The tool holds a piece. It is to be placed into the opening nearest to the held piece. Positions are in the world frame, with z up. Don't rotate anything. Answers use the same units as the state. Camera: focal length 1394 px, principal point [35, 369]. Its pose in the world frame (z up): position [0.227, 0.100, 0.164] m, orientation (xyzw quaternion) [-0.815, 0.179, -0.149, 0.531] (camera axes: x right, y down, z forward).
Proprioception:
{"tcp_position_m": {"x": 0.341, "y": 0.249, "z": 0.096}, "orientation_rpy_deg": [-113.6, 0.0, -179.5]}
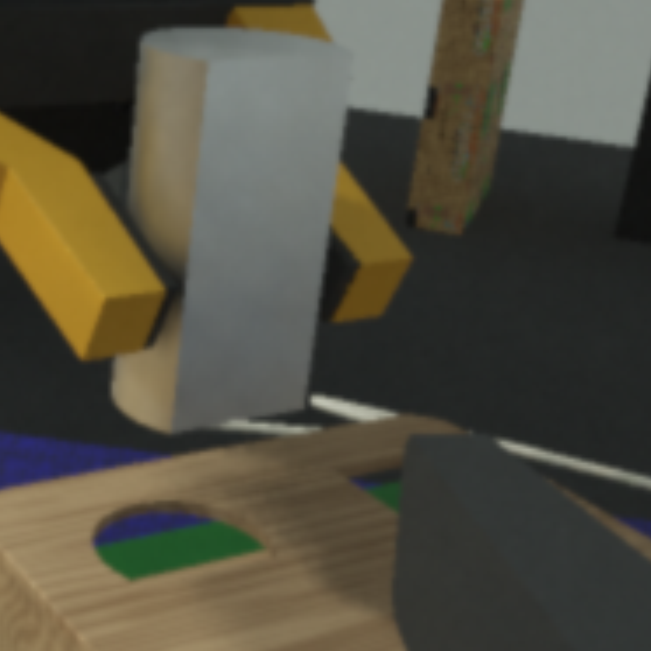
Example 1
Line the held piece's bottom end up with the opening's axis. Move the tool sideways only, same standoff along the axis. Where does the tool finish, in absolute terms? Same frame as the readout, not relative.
{"x": 0.340, "y": 0.250, "z": 0.096}
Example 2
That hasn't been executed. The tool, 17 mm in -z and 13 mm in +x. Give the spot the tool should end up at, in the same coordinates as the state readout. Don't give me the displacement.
{"x": 0.354, "y": 0.249, "z": 0.079}
